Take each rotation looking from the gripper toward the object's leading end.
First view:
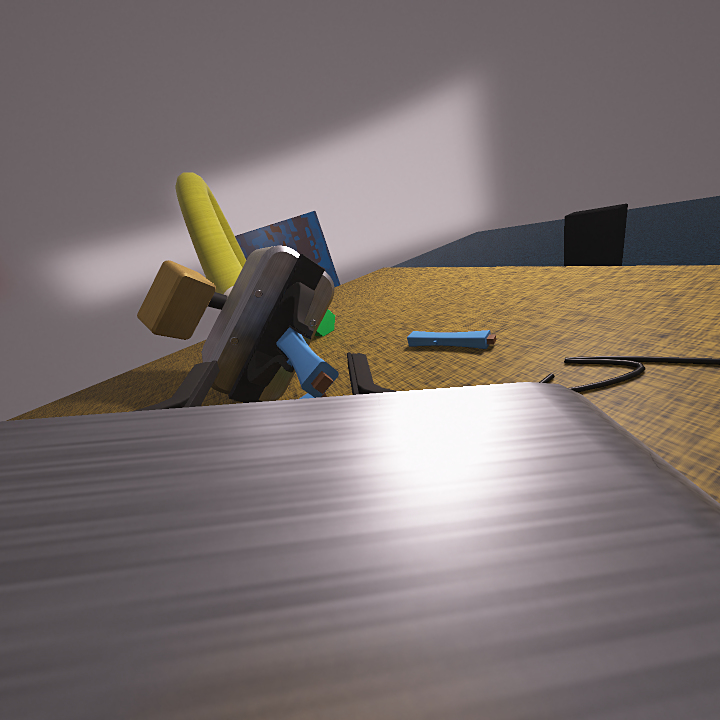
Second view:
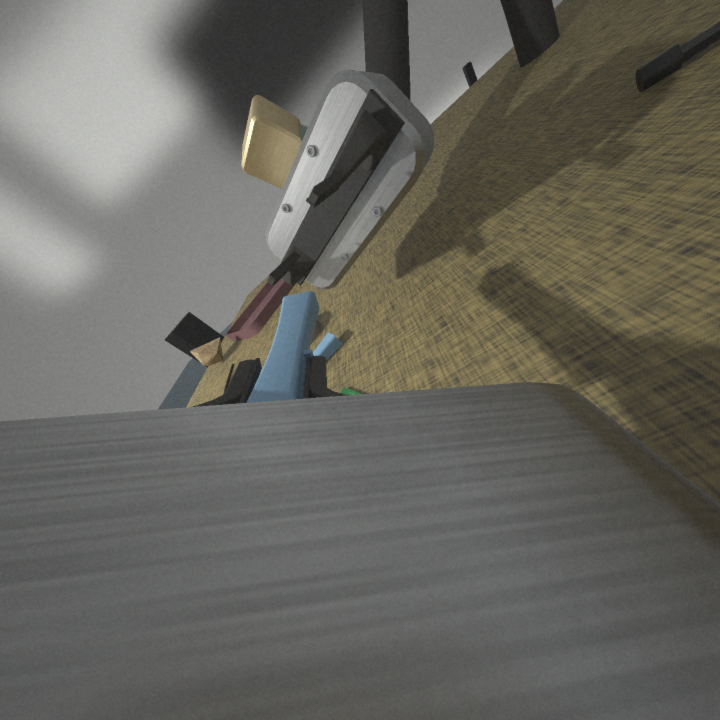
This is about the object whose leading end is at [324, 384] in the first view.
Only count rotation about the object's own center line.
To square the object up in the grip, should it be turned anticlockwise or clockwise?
clockwise
